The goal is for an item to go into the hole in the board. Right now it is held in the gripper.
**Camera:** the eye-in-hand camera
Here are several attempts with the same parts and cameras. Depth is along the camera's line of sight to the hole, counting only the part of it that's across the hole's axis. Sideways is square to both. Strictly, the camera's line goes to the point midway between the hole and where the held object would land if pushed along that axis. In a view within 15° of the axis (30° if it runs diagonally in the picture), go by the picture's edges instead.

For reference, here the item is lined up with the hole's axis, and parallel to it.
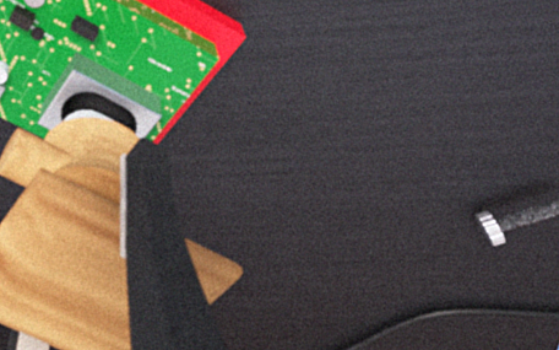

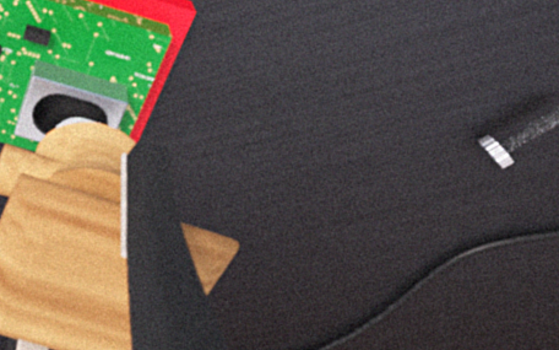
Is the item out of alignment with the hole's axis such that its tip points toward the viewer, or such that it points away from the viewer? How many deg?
0.2° away
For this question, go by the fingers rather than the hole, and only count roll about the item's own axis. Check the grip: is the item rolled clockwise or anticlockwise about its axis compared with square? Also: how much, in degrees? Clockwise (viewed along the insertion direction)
9.2° anticlockwise

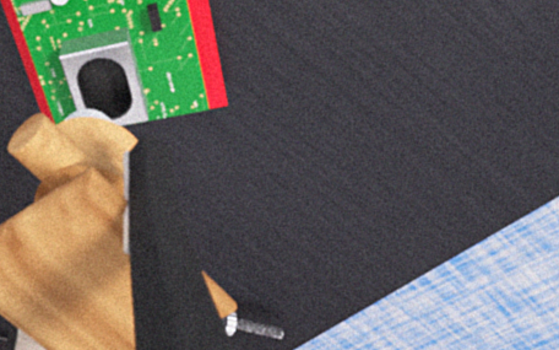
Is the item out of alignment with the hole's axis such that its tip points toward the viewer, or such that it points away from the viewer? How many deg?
0.0°
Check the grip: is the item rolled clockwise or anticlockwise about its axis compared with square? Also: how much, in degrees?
18.5° clockwise

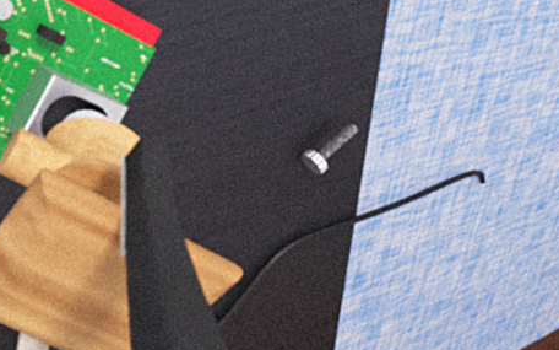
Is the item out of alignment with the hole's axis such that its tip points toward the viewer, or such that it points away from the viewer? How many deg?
16.2° away
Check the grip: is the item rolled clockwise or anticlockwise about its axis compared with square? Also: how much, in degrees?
0.7° clockwise

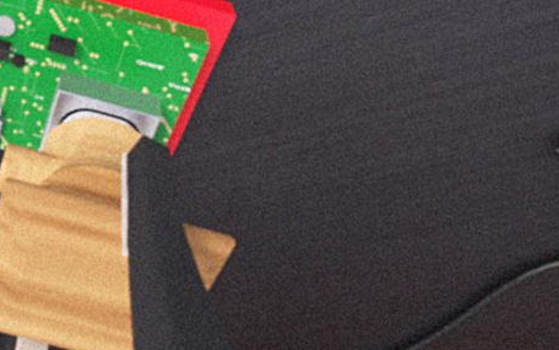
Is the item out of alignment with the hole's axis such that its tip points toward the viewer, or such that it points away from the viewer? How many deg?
0.1° toward
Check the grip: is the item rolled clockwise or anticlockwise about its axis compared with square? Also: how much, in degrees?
14.3° anticlockwise
